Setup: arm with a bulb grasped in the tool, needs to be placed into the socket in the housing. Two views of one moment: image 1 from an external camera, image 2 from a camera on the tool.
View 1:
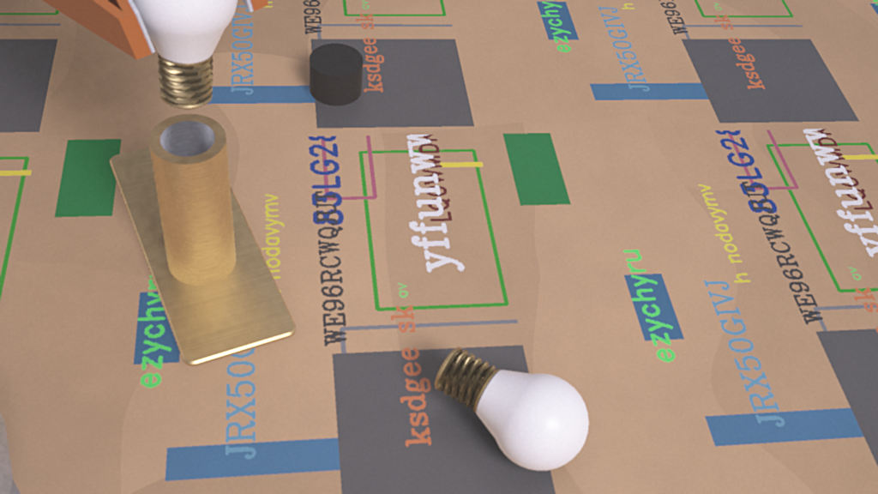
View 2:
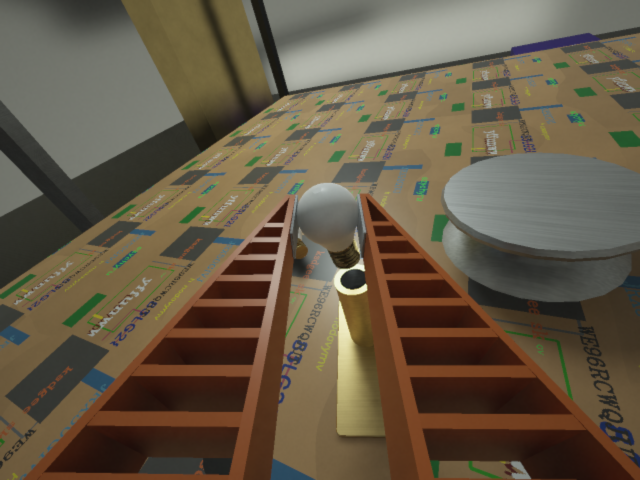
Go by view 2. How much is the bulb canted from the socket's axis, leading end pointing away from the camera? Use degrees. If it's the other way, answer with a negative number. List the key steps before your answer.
If it were straight, the bulb would be seen about 47° from end-on
It's seen about 42° from end-on
Its tail end leans 47 - 42 = 5° toward the camera, so its leading end points away from the camera
So: 5

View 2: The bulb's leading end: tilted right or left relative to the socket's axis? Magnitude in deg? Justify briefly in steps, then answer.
Leading end at [347, 259]
30 mm back along its center line: [327, 214]
If it were straight, that would be at [335, 208]
The difference has a component of 8.4 px left
At about 2.39 px/mm, that's 8.4 / 2.39 = 3.5 mm
Its tail end leans asin(3.5 / 30) = 7° that way, so its leading end points right
So: 7° right
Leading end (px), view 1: [186, 96]
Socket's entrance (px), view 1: [187, 138]
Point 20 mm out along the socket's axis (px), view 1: [180, 80]
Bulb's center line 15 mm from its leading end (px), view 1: [185, 45]
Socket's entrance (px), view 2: [353, 278]
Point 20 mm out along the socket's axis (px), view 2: [347, 250]
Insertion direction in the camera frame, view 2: [0.23, 0.75, 0.62]
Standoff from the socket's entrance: 14.7 mm
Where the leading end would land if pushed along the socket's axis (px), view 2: [351, 279]
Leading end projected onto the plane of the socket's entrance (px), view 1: [191, 137]

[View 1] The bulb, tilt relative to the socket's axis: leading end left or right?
Left
